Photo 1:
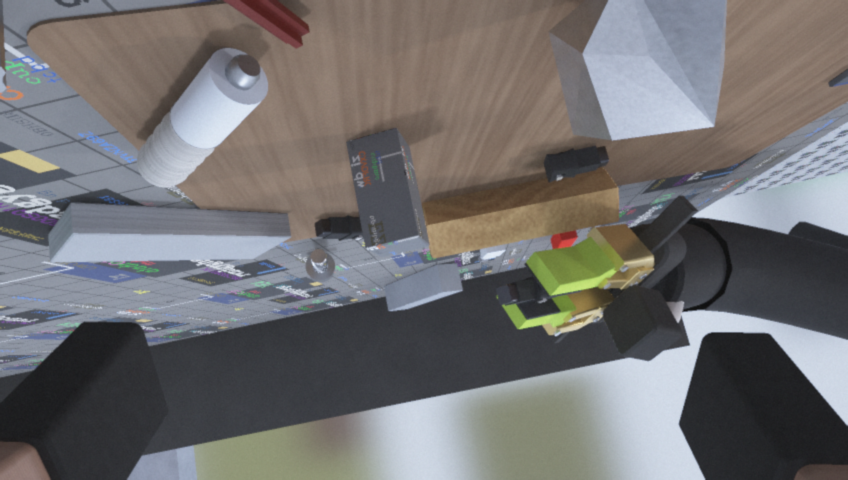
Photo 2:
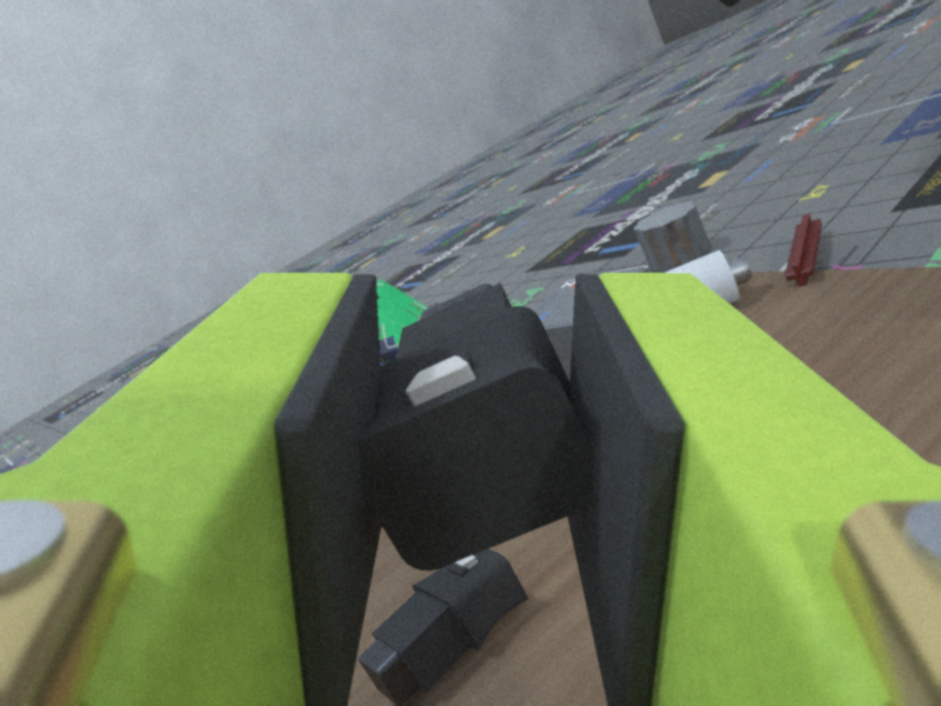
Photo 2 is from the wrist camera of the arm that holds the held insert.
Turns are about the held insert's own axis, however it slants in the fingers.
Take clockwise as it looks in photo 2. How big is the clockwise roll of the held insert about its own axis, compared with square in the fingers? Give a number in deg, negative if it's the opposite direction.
-26

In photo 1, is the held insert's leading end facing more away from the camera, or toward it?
toward
